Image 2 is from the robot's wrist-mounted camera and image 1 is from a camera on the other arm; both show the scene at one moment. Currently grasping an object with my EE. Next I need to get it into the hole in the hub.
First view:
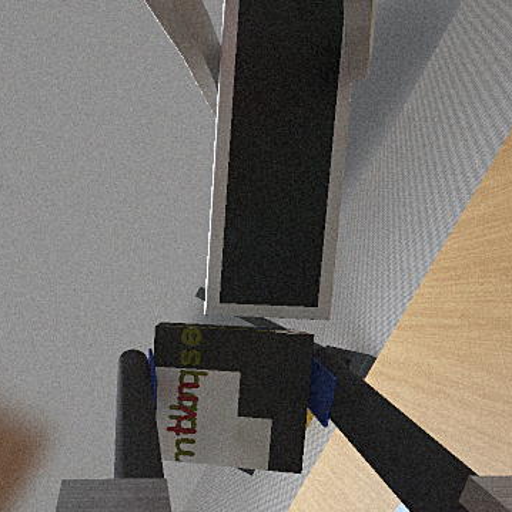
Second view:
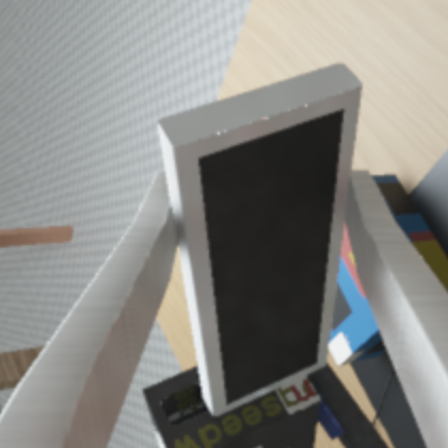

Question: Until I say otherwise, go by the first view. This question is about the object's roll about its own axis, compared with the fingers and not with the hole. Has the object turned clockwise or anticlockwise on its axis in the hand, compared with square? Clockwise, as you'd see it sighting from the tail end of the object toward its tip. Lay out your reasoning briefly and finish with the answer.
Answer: Across its tip, its midline runs from (204, 314) to (326, 320)
Square in the fingers, that would run from (209, 314) to (329, 320)
So it's rolled about 26° anticlockwise
So: anticlockwise
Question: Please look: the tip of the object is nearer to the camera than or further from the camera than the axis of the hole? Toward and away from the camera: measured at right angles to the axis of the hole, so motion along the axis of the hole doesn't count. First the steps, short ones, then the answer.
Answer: The first view: tip at (264, 317), hole at (227, 326)
The second view: tip at (266, 378), hole at (226, 385)
Let g be the gap along the axis, d the offset away from the first view's camera, and s the offset to the right in the first view
s ≈ 15.0 mm
In the first view it looks 4.9 mm out along the axis: 1.0 g + 0.05 d = 4.9
In the second view it looks 0.6 mm out along the axis: 0.46 g + 0.87 d + 0.16 s = 0.6
Solving: g = 5.1 mm, d = -4.8 mm
So: nearer
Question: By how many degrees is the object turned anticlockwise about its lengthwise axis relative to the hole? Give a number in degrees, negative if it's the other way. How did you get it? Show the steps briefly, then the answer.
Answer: Across its tip, its midline runs from (204, 314) to (326, 320)
Matched to the hole, that would run from (204, 314) to (326, 320)
So it's rolled about 0°
So: 0
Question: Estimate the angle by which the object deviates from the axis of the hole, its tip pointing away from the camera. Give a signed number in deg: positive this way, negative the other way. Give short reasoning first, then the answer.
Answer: If it were straight, the object would be seen about 89° from end-on
It's seen about 89° from end-on
Its tail end leans 89 - 89 = 0°
So: 0
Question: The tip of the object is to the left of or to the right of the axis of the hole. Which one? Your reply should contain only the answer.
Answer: right
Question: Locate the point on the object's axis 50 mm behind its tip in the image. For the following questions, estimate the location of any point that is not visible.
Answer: (273, 194)
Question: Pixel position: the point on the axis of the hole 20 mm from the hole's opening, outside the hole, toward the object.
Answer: (230, 281)
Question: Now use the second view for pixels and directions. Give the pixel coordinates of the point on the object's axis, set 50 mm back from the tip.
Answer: (265, 306)
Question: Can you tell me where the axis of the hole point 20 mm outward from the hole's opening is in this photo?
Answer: (223, 360)
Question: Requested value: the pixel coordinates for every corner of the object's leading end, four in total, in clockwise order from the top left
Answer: (202, 393), (315, 343), (328, 364), (213, 417)
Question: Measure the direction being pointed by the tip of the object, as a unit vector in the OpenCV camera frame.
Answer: [0.00, 0.64, 0.77]
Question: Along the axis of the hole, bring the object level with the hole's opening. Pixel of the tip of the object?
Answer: (266, 385)
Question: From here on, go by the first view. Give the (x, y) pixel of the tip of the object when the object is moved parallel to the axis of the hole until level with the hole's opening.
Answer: (263, 329)
